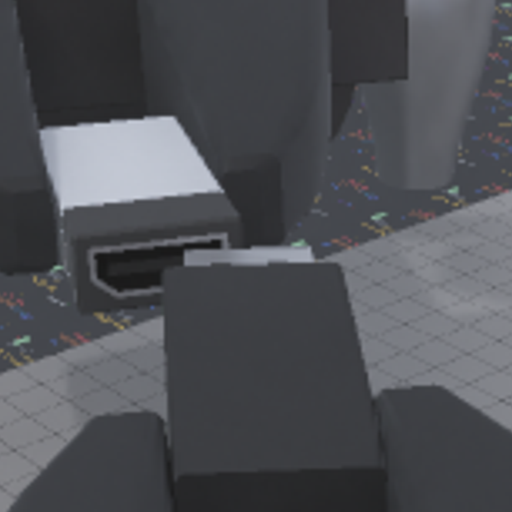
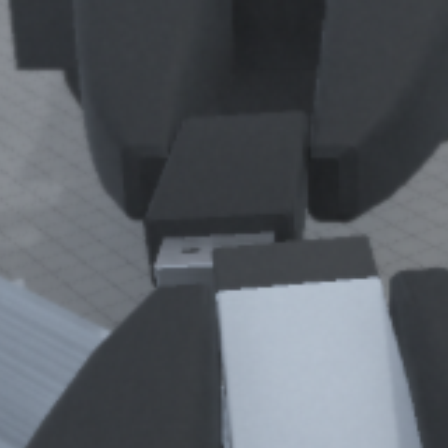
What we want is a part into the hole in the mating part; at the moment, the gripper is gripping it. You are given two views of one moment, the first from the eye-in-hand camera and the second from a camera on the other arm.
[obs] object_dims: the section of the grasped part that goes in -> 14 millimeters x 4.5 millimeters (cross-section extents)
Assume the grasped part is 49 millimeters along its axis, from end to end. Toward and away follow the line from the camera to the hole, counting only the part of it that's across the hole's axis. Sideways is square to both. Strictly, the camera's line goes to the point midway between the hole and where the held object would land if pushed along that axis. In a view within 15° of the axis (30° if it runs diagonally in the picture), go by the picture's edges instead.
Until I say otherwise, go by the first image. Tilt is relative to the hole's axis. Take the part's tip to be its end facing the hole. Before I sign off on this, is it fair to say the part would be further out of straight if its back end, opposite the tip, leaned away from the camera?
Yes
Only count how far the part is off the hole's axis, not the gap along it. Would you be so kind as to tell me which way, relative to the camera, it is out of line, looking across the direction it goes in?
Away from the camera
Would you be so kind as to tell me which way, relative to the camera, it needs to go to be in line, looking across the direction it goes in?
Toward the camera
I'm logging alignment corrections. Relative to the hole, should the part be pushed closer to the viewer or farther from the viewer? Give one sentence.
It should be pushed closer to the viewer.
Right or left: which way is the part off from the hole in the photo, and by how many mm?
Right, 8.5 mm
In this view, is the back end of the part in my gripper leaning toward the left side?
Yes
